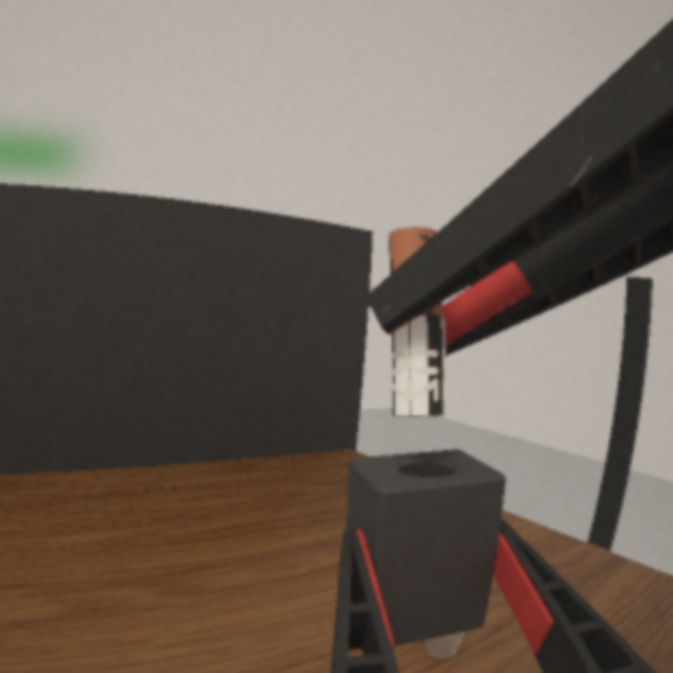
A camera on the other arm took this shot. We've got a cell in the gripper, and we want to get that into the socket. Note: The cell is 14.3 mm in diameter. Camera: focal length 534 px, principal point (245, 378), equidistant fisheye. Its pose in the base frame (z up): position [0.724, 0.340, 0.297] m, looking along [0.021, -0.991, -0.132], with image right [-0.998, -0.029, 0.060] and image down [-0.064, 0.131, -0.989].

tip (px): (418, 416)
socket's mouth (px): (427, 466)
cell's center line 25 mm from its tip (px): (417, 322)
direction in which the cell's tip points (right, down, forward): [-0.01, 1.00, -0.05]
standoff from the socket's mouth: 12.7 mm
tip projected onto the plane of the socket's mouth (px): (416, 462)
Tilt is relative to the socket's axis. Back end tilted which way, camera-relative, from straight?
Away from the camera.
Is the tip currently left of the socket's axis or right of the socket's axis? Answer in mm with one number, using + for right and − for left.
-2.9
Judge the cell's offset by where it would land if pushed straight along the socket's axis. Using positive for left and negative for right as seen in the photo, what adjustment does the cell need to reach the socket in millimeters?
-2.9 mm
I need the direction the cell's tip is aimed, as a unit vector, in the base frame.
[-0.06, 0.18, -0.98]
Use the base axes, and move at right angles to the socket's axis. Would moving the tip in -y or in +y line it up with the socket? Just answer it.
+y
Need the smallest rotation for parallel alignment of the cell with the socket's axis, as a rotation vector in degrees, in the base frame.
[-11, 1, 1]
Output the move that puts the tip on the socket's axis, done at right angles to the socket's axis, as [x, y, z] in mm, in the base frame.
[-1.7, 4.4, 0.1]
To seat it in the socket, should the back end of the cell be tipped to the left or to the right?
right
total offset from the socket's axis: 4.7 mm
